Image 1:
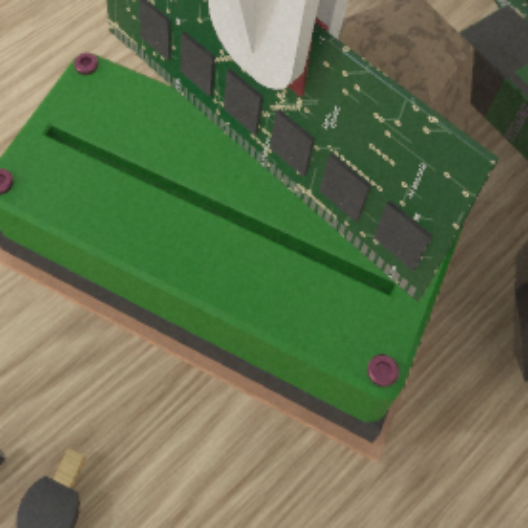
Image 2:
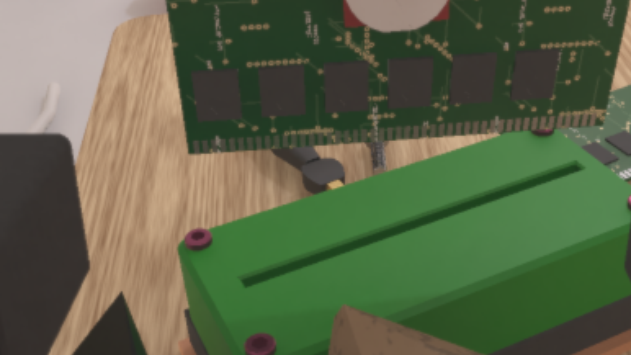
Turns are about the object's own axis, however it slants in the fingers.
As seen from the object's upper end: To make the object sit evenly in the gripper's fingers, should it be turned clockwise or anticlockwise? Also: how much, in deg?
1° clockwise

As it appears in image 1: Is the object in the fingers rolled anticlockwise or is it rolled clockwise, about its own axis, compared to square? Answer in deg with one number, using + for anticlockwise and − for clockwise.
1

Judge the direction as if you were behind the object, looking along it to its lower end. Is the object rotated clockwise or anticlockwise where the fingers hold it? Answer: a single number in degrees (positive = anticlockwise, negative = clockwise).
1

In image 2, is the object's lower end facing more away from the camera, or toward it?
away

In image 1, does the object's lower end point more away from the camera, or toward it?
away
